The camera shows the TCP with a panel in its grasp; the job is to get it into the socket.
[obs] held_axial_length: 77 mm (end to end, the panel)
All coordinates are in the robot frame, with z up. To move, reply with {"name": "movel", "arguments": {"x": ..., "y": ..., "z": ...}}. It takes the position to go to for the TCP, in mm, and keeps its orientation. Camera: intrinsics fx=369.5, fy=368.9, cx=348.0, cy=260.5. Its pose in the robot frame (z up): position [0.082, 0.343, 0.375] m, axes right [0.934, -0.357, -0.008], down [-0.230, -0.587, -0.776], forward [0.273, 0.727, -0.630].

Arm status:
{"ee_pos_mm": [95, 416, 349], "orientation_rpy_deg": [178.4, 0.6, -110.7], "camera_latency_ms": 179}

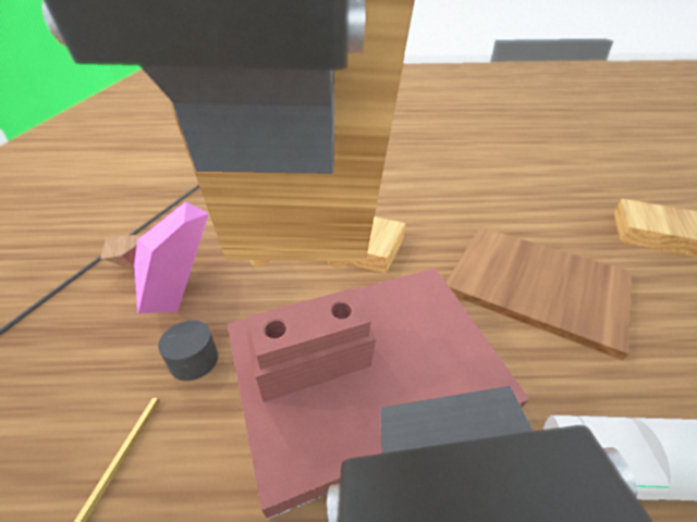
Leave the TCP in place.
{"name": "movel", "arguments": {"x": 95, "y": 416, "z": 349}}
